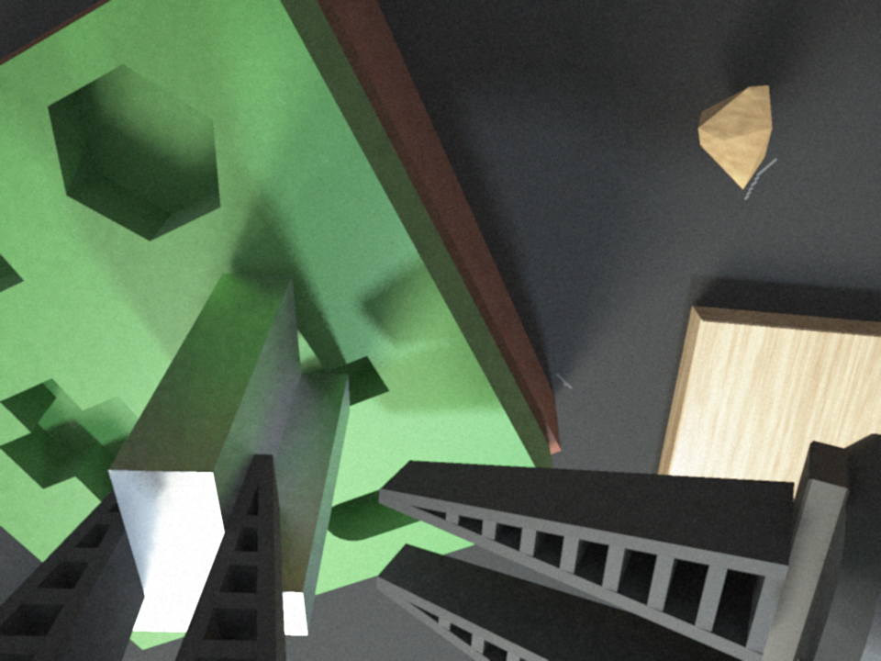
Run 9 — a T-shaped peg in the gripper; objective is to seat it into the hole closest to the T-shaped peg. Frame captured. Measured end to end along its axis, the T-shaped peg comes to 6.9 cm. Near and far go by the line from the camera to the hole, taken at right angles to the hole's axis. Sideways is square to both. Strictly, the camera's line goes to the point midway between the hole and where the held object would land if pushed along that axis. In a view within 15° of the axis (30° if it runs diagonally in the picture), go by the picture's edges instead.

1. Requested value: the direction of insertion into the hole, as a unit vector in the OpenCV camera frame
[0.01, -0.54, 0.84]
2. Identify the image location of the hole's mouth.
(282, 360)
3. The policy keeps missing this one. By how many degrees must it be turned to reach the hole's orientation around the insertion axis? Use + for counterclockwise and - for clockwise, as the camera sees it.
27°
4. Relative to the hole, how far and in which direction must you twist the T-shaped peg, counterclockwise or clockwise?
Twist it 27° counterclockwise.
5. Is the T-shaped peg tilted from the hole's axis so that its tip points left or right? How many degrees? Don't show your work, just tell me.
0°
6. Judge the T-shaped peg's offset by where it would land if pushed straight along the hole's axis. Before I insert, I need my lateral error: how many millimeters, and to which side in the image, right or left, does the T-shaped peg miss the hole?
5.3 mm, left
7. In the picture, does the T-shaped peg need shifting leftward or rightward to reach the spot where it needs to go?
It needs shifting rightward.
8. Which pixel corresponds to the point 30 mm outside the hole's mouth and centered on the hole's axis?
(257, 435)
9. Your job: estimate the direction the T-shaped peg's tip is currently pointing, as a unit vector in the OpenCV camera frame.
[0.01, -0.53, 0.85]
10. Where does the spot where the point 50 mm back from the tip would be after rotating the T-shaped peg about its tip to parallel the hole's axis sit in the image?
(213, 485)
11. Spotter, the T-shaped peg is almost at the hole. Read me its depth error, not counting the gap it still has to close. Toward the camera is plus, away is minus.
+4.8 mm
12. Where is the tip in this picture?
(266, 345)
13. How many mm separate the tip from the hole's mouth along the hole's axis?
2.4 mm
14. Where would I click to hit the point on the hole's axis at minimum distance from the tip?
(281, 366)
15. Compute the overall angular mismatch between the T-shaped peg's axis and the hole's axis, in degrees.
1°
